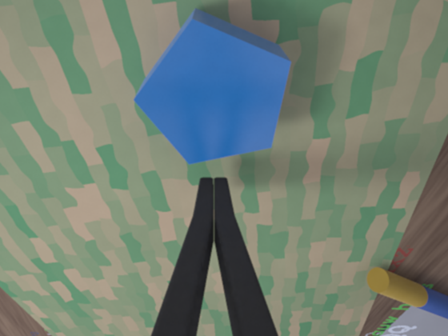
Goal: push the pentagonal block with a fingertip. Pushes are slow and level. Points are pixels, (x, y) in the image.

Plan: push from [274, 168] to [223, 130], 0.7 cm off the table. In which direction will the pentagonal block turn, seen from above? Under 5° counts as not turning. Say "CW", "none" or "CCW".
CW

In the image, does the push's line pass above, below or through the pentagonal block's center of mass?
Below it

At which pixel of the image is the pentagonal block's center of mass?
[215, 93]
